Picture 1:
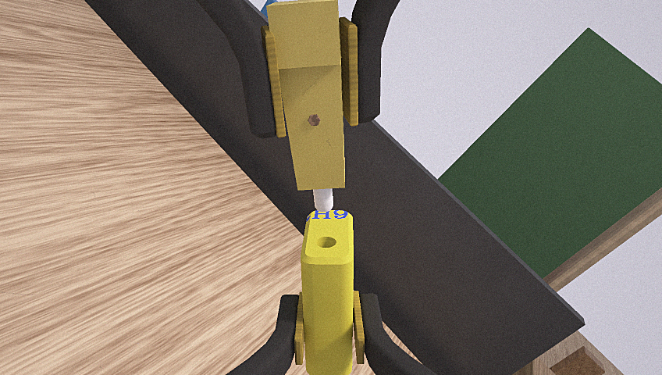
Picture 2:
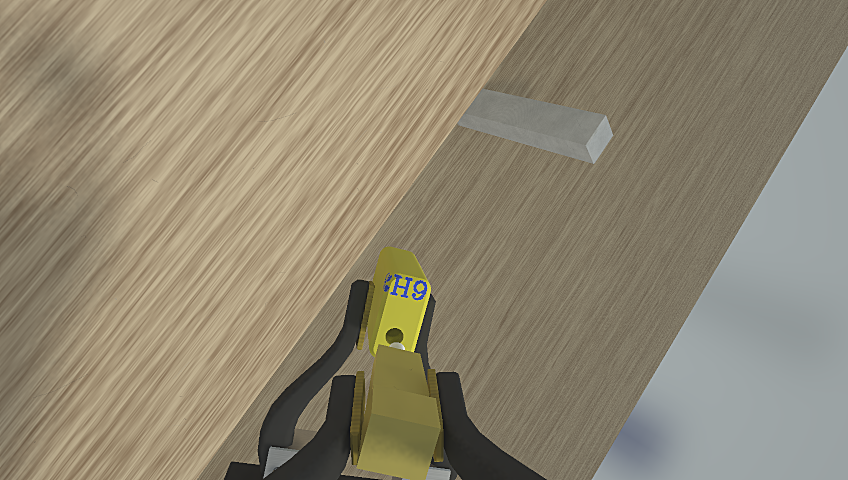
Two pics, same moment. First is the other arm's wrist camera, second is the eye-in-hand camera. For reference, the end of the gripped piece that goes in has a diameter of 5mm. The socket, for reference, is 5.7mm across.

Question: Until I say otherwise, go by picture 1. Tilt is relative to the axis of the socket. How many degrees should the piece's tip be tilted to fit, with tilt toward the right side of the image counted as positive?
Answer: -4°

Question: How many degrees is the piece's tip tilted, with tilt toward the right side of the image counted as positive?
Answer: 4°

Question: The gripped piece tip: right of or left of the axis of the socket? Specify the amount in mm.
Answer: 0.3 mm left

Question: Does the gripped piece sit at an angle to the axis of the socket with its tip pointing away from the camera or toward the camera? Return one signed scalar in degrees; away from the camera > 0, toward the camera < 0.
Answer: 1
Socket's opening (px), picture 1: (326, 242)
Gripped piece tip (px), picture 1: (324, 208)
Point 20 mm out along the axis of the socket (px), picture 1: (324, 176)
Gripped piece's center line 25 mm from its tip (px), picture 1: (315, 119)
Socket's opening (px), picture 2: (394, 336)
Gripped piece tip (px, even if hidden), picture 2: (396, 349)
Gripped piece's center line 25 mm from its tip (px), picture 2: (397, 388)
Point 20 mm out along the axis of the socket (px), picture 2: (399, 362)
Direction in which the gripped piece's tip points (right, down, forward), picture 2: [-0.06, -0.18, 0.98]
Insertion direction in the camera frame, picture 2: [-0.13, -0.18, 0.98]
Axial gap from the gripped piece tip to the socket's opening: 10.6 mm
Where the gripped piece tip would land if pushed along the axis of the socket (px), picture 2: (393, 336)
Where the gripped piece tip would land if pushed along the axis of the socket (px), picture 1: (325, 241)
